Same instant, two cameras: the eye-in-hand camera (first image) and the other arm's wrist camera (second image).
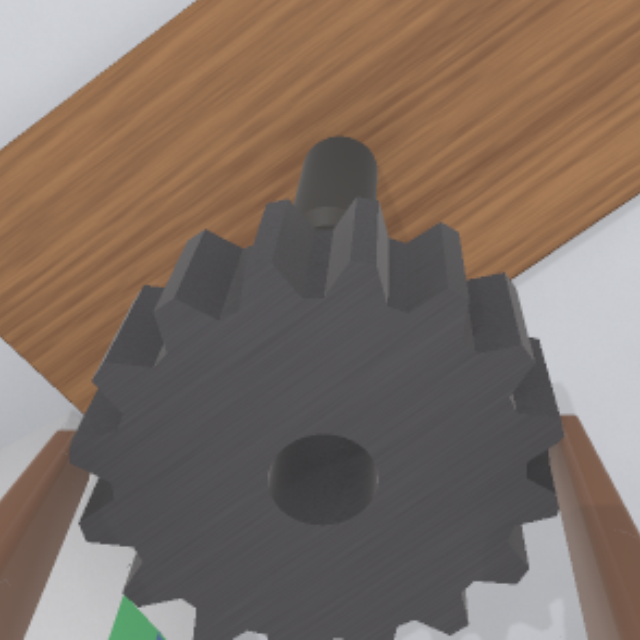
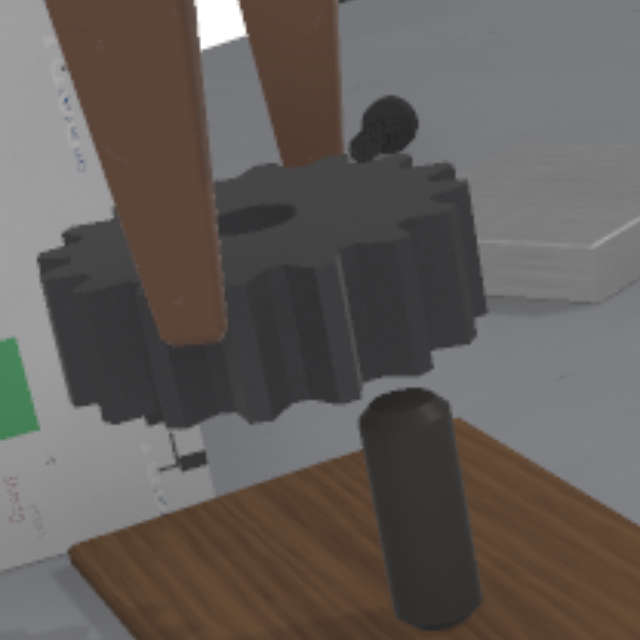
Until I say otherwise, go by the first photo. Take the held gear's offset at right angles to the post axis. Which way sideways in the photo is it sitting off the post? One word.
right
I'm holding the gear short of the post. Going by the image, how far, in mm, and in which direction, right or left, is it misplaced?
3.0 mm, right
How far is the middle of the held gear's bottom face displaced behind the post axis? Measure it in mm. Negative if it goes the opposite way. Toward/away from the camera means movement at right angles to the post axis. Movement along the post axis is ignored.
16.3
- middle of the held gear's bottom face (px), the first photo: [332, 392]
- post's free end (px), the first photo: [328, 253]
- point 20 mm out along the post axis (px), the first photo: [317, 326]
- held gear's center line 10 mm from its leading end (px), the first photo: [327, 437]
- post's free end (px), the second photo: [401, 400]
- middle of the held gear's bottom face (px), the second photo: [275, 345]
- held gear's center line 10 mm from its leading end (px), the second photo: [261, 277]
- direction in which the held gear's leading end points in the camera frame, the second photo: [0.19, 0.88, 0.44]
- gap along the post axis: 10.2 mm
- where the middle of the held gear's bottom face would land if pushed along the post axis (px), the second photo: [288, 412]
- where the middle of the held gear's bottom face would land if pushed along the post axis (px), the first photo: [336, 352]
